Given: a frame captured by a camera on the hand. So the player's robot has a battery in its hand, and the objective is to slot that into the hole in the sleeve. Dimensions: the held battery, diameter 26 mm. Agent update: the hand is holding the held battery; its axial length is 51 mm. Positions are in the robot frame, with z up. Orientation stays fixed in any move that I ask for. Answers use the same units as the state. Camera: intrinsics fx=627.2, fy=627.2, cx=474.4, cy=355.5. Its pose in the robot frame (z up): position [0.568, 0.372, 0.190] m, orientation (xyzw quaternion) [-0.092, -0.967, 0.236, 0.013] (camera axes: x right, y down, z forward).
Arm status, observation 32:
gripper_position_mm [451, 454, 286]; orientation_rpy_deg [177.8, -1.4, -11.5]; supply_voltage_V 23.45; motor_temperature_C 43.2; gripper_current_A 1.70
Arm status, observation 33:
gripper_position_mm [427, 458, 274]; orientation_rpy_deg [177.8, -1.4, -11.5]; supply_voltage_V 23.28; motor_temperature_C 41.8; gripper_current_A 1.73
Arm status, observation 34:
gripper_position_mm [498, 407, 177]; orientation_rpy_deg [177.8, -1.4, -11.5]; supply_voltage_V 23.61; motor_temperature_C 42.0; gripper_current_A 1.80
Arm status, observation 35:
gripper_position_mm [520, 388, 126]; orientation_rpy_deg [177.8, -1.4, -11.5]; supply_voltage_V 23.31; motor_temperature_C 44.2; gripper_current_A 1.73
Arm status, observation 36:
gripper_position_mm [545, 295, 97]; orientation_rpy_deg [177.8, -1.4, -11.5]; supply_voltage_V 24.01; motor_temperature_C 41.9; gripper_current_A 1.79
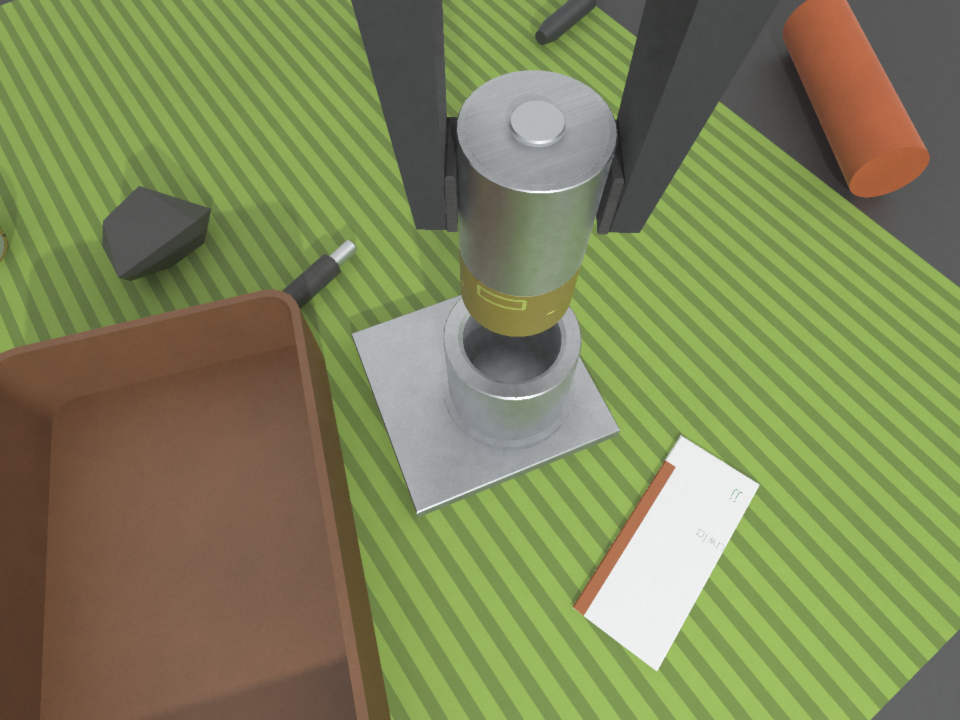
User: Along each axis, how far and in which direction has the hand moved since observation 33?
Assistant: [118, -163, -177]
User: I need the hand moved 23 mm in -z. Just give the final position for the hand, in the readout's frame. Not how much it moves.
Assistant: [545, 295, 74]
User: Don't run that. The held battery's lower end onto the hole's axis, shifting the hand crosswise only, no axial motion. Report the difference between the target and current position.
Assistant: [0, -2, 0]
